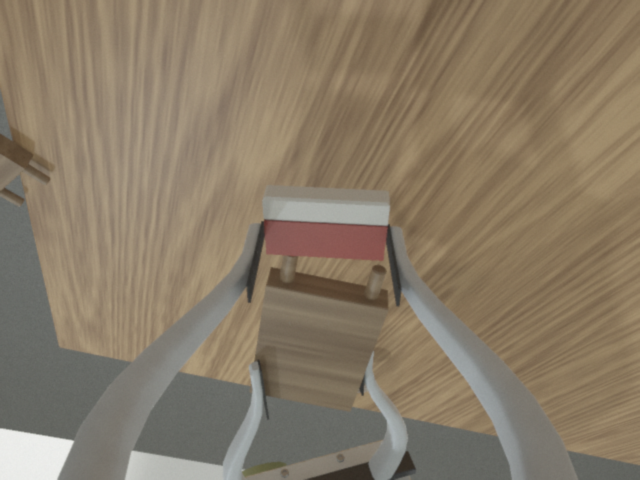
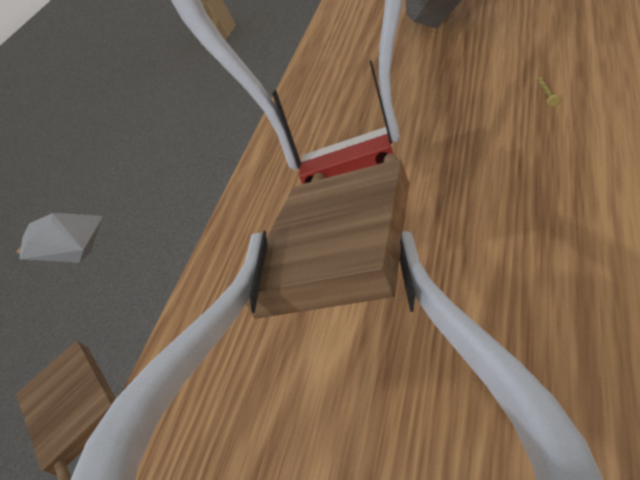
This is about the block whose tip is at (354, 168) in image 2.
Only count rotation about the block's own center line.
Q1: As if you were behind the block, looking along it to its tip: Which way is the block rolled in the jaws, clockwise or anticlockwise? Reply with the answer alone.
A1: anticlockwise
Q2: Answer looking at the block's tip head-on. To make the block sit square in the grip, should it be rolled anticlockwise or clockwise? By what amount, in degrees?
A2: 20.8° anticlockwise
